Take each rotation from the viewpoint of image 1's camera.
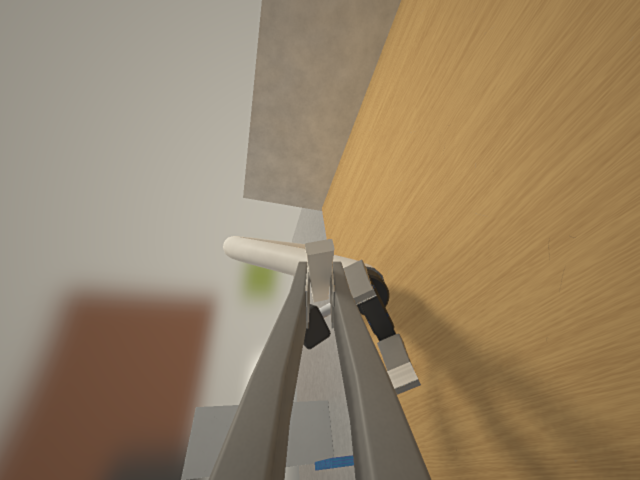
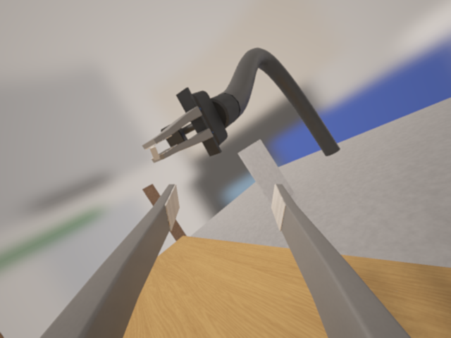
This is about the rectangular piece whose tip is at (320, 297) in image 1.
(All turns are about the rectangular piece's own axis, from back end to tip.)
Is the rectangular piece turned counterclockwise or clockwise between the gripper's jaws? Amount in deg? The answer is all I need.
Counterclockwise, 11°

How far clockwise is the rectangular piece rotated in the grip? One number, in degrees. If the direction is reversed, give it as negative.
-11

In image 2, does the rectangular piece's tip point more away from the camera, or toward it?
Toward
